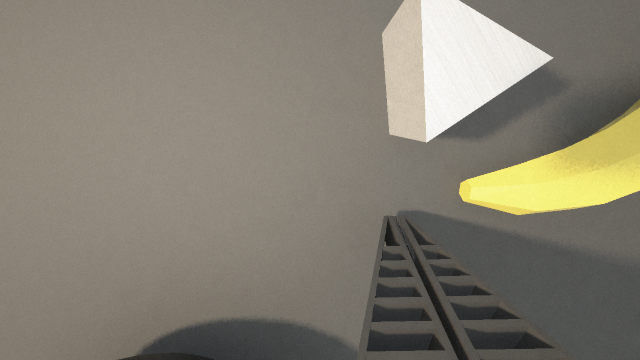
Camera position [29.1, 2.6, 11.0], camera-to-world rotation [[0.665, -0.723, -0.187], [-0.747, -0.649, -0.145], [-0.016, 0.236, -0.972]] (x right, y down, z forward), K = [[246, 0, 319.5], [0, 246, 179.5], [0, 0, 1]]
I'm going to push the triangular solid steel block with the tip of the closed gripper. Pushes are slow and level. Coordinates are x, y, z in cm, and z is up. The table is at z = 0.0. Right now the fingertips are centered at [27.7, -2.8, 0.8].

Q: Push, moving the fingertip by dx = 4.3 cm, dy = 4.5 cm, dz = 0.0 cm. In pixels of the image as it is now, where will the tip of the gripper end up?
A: [392, 78]

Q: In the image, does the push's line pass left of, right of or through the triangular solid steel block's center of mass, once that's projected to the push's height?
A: Left of it

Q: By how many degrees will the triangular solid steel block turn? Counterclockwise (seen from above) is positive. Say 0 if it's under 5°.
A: -45
